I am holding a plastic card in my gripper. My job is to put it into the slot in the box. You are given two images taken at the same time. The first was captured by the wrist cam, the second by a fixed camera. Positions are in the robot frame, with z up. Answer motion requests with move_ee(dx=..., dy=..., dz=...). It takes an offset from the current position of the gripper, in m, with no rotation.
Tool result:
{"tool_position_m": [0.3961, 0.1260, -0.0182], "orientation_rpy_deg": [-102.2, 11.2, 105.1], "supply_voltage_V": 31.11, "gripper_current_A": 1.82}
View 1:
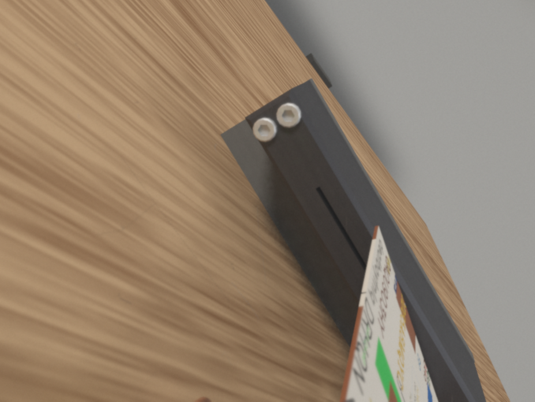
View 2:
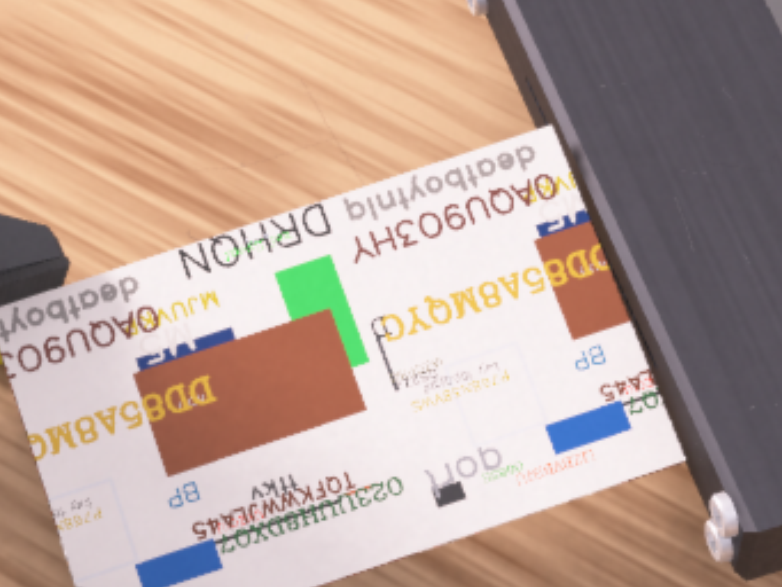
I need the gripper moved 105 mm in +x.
move_ee(dx=0.1050, dy=0.0000, dz=0.0000)
